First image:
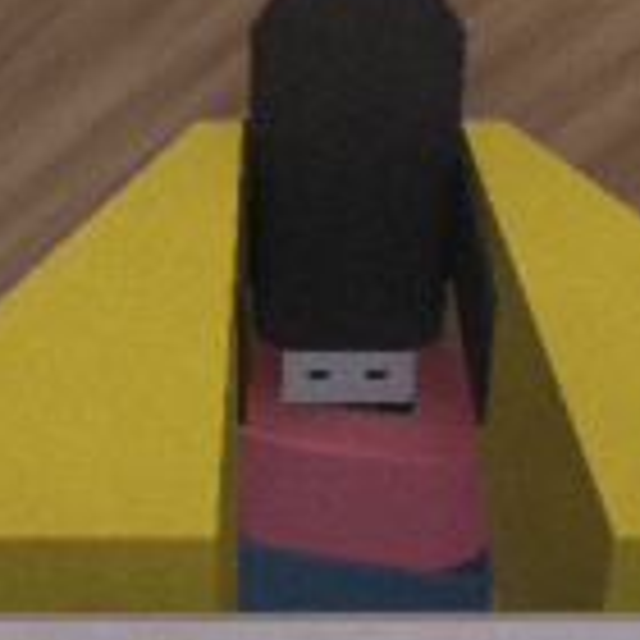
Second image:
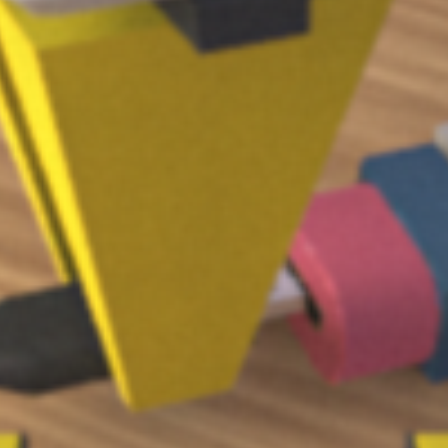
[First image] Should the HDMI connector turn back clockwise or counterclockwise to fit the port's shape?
clockwise
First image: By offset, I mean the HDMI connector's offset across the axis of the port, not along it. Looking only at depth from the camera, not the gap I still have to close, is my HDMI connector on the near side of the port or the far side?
It's on the near side.
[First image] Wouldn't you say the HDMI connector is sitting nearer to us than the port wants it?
Yes
